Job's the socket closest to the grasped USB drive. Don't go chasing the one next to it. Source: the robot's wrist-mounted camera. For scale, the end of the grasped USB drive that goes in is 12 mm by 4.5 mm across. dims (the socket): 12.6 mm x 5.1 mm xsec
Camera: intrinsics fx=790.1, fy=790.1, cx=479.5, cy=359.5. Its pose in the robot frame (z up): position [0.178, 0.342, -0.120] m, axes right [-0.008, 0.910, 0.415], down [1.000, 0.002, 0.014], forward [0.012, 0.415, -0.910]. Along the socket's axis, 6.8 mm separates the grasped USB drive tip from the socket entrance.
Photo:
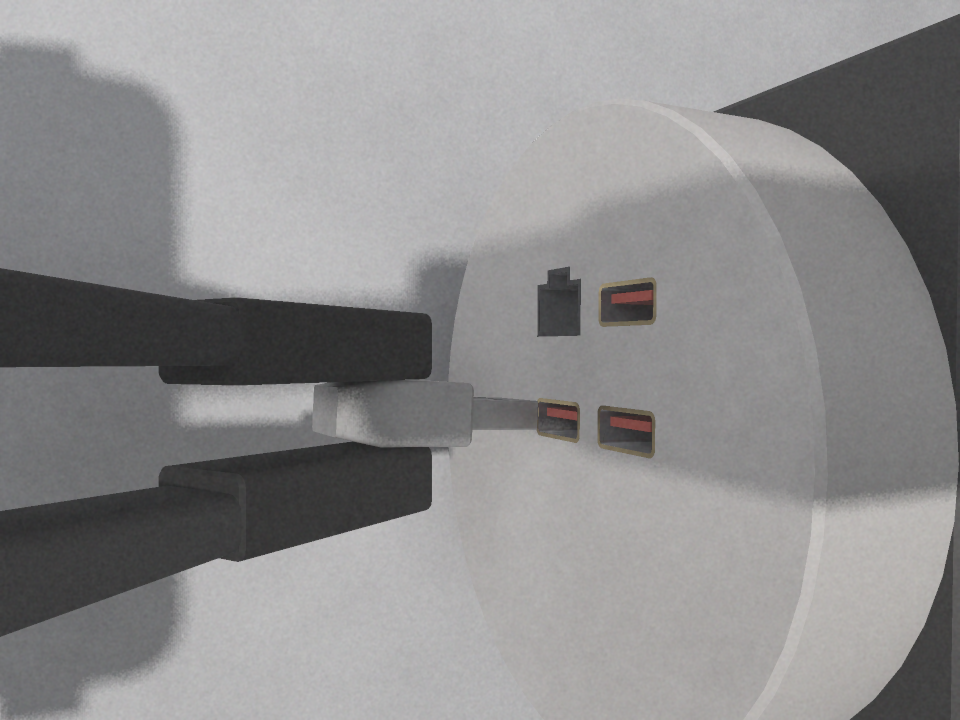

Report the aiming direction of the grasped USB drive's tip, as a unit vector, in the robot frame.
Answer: [0.04, 1.00, -0.06]
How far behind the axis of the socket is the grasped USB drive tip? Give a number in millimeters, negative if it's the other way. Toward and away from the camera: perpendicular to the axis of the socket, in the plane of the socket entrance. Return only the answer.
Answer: 0.4
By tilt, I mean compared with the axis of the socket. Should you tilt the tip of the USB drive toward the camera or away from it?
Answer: toward
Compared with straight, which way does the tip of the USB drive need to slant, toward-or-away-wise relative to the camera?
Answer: Toward the camera
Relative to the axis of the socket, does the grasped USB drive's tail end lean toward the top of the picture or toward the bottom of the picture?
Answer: Up
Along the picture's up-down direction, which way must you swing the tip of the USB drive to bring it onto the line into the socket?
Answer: Upward
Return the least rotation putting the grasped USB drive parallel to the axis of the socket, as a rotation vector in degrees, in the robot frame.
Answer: [3, 0, 3]
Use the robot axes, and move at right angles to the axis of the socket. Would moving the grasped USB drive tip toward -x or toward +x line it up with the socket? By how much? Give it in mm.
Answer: +x, 1.2 mm
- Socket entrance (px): (557, 419)
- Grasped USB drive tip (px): (518, 413)
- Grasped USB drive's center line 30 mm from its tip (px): (337, 410)
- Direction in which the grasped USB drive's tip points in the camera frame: [0.88, 0.05, 0.47]
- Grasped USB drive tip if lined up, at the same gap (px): (520, 420)
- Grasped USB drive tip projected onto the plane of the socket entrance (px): (555, 412)
